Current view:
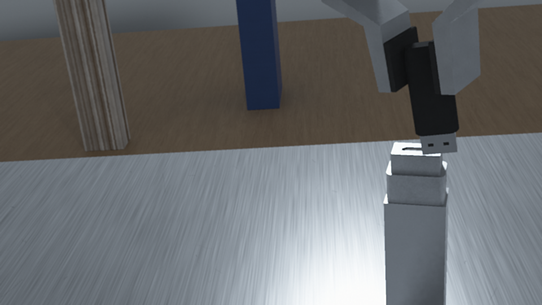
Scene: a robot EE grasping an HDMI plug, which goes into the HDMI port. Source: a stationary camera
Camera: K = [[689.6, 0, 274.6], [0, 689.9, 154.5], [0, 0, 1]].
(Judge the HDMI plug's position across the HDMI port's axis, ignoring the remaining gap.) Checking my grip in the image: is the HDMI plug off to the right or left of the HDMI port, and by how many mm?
Right, 10.1 mm

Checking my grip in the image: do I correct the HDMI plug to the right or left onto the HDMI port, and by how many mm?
Left, 10.1 mm

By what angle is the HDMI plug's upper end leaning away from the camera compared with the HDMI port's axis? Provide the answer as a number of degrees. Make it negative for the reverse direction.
1

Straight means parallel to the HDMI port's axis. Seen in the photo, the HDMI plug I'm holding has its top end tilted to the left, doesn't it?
Yes

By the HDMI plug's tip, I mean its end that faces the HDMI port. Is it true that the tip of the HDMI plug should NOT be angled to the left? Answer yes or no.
no

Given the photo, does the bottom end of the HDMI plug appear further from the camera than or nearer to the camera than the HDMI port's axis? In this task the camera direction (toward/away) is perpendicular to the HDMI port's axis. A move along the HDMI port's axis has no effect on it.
nearer

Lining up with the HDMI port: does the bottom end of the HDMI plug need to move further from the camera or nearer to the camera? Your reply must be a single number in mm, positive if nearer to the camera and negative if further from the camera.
-43.6
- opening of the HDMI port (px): (416, 149)
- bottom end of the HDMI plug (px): (440, 151)
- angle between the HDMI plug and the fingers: 0°
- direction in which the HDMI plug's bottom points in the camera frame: [0.22, 0.90, 0.37]
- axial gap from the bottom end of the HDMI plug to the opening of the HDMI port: 18.7 mm
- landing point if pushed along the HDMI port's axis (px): (439, 191)
